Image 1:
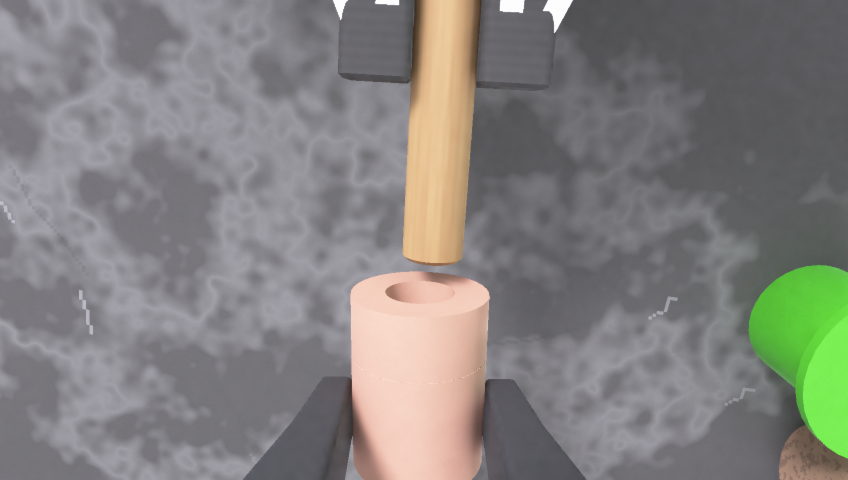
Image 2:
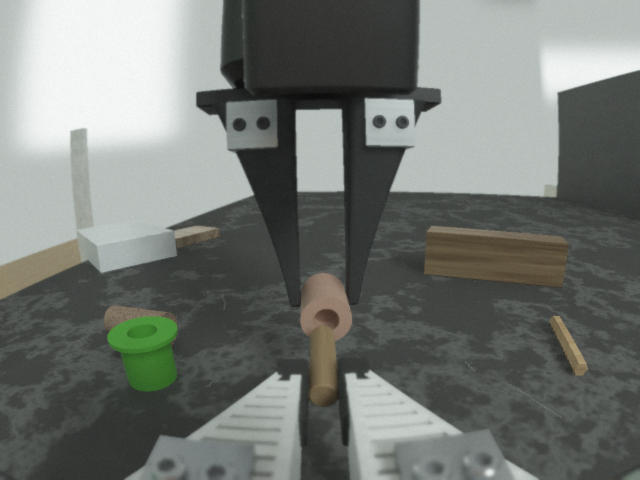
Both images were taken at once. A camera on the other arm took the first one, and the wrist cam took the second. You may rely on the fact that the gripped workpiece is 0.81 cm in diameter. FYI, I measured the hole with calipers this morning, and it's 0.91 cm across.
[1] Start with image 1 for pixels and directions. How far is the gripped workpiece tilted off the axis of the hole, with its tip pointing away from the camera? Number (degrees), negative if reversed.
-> 0

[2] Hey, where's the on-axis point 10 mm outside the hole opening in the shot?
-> (421, 216)

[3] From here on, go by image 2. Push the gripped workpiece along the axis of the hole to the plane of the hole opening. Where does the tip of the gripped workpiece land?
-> (322, 330)

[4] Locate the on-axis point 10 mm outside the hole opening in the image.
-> (328, 334)

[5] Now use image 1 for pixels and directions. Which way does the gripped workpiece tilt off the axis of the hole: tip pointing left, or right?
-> Left

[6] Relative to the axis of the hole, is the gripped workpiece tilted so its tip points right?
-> No

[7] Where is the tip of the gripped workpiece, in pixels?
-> (432, 258)

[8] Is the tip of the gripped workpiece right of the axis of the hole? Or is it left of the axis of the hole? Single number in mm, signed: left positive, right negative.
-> -1.5

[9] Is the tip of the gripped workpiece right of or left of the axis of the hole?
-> Right

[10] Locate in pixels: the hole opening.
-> (420, 291)

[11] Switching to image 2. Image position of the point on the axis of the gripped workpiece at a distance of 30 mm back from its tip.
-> (323, 389)

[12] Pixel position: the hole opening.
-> (326, 320)

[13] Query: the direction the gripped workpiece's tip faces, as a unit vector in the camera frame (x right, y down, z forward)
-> [0.00, -0.24, 0.97]

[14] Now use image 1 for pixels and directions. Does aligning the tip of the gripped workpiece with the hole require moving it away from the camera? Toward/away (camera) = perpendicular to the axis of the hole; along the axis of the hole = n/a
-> No

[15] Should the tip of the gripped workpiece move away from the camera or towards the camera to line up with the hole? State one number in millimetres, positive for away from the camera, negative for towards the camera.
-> -3.8

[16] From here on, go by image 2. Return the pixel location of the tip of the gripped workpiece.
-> (322, 335)

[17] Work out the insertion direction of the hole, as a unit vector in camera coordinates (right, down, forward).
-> [-0.04, -0.25, 0.97]

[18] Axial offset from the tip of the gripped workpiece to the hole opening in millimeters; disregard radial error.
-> 3.5 mm

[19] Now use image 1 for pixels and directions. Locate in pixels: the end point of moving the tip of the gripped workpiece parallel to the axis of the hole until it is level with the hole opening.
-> (431, 282)
